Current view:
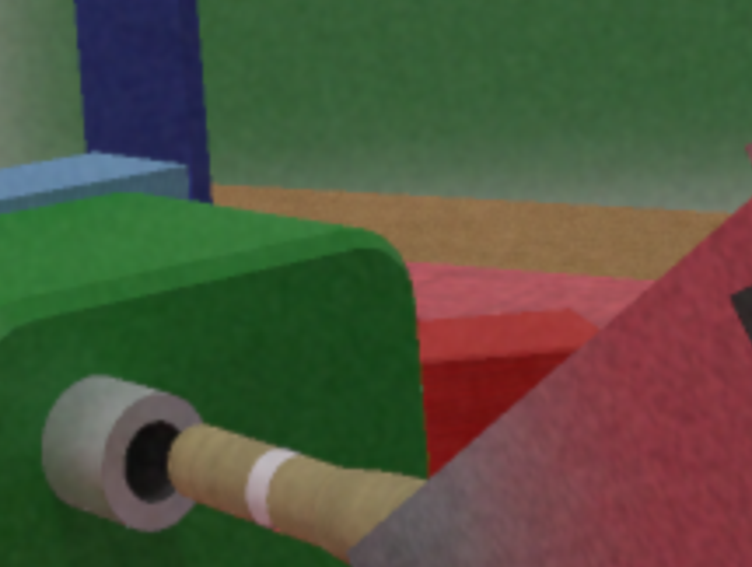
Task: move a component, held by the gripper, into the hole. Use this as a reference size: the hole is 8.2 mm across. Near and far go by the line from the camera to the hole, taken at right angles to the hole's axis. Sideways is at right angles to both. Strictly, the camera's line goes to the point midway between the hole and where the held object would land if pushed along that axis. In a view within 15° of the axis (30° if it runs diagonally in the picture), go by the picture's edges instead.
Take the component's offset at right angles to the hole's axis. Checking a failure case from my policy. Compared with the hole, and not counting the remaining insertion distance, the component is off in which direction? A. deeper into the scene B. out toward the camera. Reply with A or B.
B
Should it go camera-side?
No.
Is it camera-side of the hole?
Yes.
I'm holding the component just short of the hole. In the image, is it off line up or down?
up
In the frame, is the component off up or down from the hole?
up
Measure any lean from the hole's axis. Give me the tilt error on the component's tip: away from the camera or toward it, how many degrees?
Toward the camera, 2°
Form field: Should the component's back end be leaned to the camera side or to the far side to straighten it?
The back end should be leaned 2° to the camera side.
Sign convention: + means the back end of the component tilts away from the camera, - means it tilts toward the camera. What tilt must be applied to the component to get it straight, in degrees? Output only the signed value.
-2
